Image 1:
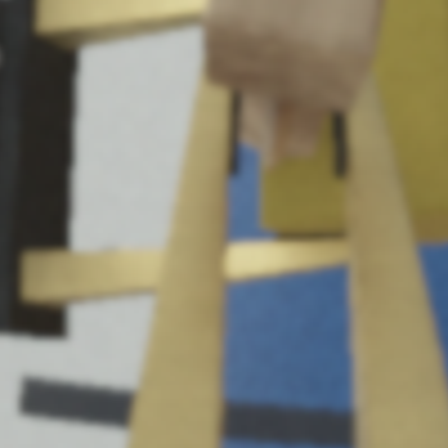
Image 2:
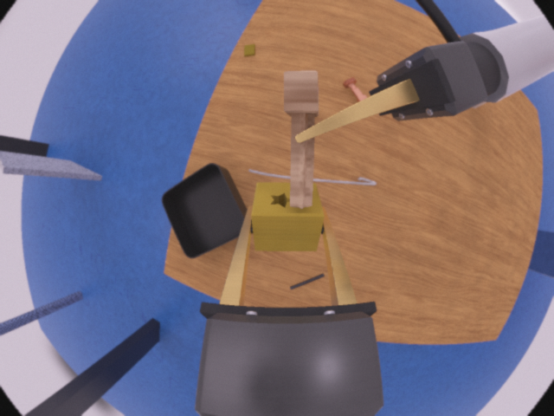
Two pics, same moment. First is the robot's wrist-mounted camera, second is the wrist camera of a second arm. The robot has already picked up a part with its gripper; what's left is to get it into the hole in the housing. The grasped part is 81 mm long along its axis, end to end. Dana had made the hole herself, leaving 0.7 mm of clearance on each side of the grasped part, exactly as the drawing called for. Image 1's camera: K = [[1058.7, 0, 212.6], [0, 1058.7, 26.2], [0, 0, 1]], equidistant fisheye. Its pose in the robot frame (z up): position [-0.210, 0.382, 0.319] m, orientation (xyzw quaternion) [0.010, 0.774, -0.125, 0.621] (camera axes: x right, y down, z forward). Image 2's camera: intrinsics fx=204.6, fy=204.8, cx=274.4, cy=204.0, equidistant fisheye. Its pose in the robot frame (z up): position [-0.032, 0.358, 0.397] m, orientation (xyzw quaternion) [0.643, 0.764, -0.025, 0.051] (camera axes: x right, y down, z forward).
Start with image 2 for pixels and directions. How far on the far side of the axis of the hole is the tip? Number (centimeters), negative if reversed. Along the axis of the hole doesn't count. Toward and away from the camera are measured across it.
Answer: -0.91

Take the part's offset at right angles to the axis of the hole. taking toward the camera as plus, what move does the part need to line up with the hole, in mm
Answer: -9.1 mm

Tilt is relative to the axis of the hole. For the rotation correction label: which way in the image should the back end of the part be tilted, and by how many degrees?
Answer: Right, 2°

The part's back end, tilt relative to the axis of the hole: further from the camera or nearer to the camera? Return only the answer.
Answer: further

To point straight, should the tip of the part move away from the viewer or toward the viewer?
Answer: away

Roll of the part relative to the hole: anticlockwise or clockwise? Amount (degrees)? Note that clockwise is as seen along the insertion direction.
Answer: 12 degrees clockwise
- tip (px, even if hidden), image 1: (276, 137)
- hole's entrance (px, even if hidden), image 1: (333, 71)
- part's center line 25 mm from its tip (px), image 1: (282, 99)
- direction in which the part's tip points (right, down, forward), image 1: [0.02, 0.34, 0.94]
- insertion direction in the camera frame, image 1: [0.39, 0.31, 0.87]
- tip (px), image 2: (300, 206)
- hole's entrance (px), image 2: (280, 199)
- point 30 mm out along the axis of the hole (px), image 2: (281, 159)
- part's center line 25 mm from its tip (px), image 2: (301, 166)
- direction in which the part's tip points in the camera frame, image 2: [0.00, 0.96, 0.29]
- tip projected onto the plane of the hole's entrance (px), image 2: (299, 209)
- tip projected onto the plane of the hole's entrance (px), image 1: (281, 140)

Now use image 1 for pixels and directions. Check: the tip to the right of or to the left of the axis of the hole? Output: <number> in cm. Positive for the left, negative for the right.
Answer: 1.02

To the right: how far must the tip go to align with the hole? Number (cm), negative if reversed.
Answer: 1.02

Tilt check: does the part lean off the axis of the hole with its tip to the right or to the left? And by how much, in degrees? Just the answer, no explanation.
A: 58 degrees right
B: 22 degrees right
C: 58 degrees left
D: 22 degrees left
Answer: D

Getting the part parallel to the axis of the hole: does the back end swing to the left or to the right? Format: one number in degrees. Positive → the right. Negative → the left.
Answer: -22
